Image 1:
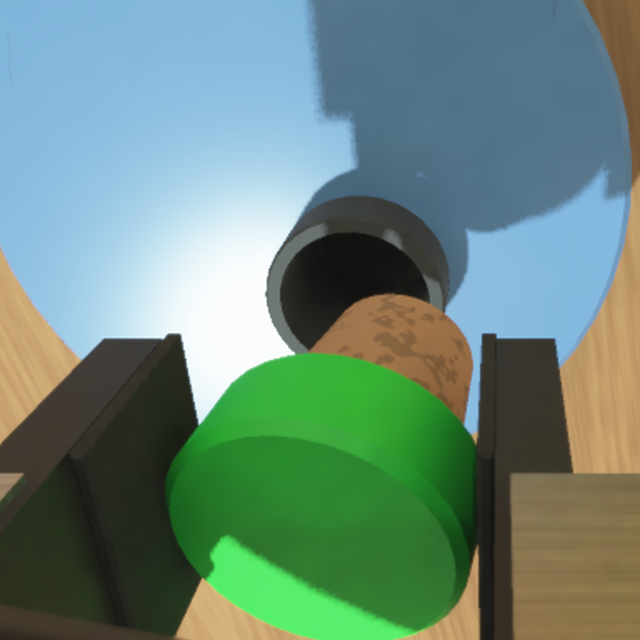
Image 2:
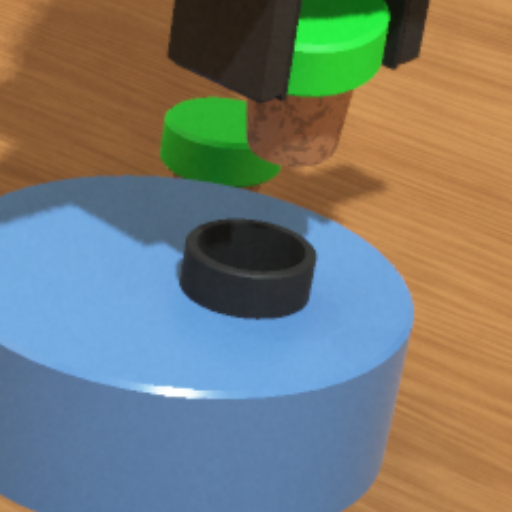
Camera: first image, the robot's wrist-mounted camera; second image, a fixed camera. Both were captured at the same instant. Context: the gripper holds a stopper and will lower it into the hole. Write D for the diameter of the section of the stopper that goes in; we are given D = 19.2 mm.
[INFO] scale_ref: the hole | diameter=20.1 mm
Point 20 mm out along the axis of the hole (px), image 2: x=267, y=147

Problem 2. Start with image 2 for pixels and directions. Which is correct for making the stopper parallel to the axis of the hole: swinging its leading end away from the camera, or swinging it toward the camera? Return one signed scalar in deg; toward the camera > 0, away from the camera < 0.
12
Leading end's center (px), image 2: x=291, y=141
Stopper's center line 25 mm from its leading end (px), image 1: x=325, y=518
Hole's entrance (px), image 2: x=251, y=246
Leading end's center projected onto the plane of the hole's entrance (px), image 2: x=275, y=232
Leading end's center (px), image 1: x=402, y=356
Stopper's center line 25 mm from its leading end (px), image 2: x=308, y=23

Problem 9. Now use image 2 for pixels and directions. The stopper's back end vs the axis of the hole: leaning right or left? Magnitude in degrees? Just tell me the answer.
Left, 1°

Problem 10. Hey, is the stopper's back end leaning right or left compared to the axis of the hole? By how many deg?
Left, 1°
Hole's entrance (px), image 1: x=355, y=303
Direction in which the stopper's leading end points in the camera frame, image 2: [0.04, 0.72, 0.69]
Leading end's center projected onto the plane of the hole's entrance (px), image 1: x=417, y=290
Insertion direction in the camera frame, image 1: [0.00, -0.46, 0.89]
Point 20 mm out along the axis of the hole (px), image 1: x=327, y=377

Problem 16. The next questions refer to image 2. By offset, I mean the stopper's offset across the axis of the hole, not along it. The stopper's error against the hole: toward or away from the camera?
Away

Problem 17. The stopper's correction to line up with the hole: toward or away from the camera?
Toward

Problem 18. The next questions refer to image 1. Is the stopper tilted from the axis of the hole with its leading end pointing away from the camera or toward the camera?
Toward

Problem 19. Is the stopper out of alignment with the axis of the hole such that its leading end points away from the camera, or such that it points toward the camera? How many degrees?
Toward, 10°
